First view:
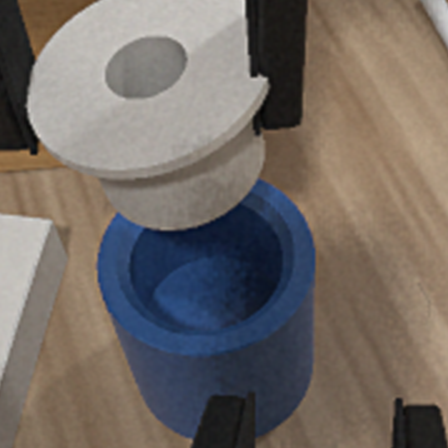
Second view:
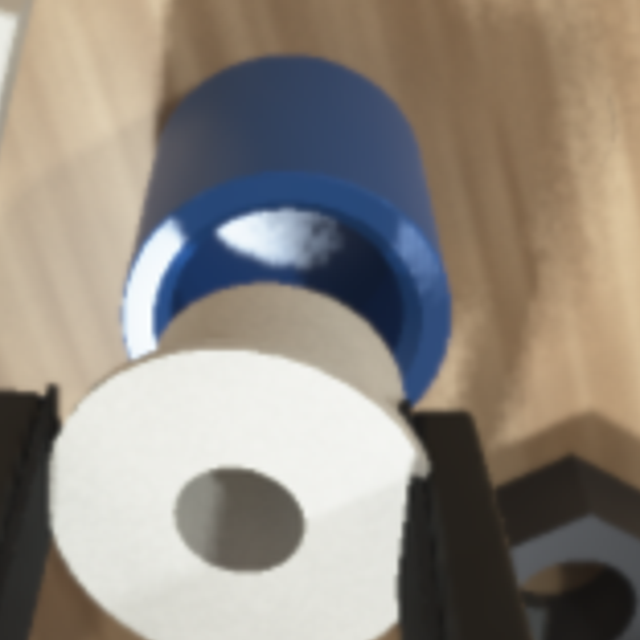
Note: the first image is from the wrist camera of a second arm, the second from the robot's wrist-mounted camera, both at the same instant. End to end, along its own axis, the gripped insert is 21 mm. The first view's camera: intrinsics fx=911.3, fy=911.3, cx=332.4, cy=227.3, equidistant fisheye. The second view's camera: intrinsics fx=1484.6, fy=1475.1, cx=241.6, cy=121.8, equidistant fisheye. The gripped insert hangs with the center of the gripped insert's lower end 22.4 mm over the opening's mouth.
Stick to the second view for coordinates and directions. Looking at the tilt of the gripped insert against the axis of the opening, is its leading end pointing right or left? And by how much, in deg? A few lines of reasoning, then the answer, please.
Leading end at (274, 398)
20 mm back along its center line: (241, 512)
If it were straight, that would be at (271, 514)
The difference has a component of 30.4 px left
At about 11.29 px/mm, that's 30.4 / 11.29 = 2.7 mm
Its back end leans asin(2.7 / 20) = 8° that way, so its leading end points right
Answer: right, 8°

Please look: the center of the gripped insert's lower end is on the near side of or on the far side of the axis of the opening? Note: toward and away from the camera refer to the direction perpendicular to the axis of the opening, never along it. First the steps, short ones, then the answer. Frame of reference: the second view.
The second view: leading end at (274, 398), opening at (286, 324)
The first view: leading end at (182, 159), opening at (204, 255)
Let g be the gap along the axis, d the offset away from the second view's camera, and s the offset to the right in the second view
s ≈ -1.3 mm
In the second view it looks 7.5 mm out along the axis: 0.48 g + 0.88 d + 0.01 s = 7.5
In the first view it looks 15.3 mm out along the axis: 0.54 g - 0.84 d - 0.07 s = 15.3
Solving: g = 22.4 mm, d = -3.7 mm
Answer: near side

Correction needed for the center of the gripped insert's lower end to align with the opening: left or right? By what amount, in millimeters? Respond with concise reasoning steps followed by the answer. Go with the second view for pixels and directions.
Leading end at (274, 398), opening at (286, 324)
Gap along the axis ≈ 22.4 mm
Pushed straight in, it lands at (276, 296)
Its miss has a component of 11.0 px left
Scale that way ≈ 8.76 px/mm
Offset = 11.0 / 8.76 = 1.3 mm
Answer: right, 1.3 mm

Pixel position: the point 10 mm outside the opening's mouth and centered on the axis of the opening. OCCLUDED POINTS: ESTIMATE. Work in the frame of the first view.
(199, 223)

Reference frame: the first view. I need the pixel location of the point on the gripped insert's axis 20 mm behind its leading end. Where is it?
(148, 73)

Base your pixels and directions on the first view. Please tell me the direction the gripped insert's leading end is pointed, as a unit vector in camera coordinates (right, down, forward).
[0.11, 0.54, 0.84]

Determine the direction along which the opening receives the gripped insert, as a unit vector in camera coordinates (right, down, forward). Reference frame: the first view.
[-0.03, 0.56, 0.83]

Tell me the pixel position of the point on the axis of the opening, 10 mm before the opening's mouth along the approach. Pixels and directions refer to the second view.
(286, 368)

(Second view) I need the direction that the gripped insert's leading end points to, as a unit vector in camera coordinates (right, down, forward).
[0.16, -0.35, 0.92]

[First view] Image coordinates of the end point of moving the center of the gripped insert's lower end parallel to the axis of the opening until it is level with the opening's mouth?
(196, 238)
